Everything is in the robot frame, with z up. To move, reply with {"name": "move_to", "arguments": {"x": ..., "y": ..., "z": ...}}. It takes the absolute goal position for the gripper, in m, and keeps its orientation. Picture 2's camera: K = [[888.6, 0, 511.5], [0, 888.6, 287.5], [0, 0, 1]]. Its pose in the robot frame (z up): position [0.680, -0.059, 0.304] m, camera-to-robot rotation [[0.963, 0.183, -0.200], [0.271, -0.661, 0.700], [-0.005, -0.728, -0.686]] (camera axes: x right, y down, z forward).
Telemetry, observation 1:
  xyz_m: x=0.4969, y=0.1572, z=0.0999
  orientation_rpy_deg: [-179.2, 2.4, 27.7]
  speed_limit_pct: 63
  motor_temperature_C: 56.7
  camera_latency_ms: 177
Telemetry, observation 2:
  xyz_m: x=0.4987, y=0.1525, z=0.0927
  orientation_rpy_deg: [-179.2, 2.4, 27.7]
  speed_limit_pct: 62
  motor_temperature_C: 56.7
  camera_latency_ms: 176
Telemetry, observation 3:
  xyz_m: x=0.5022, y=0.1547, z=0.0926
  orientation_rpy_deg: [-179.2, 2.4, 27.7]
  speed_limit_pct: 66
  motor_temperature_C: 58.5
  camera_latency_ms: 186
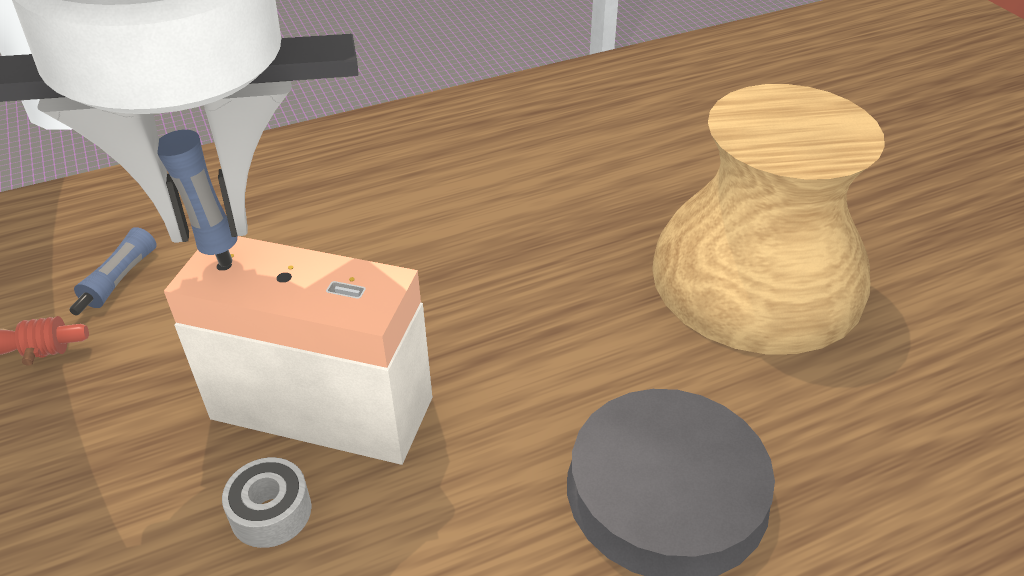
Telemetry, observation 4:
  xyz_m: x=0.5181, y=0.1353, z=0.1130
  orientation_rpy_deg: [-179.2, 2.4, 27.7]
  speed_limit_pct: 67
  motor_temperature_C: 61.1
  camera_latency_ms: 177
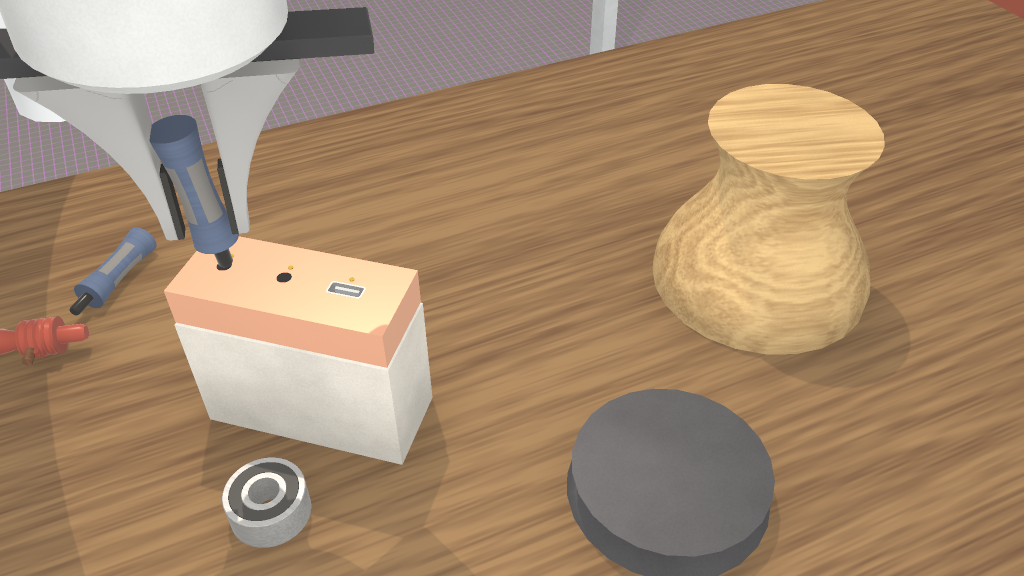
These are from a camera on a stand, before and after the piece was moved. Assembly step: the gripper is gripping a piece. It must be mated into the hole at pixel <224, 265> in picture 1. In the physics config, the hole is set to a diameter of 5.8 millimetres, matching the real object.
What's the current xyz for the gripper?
x=0.5181, y=0.1353, z=0.1130

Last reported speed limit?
67%
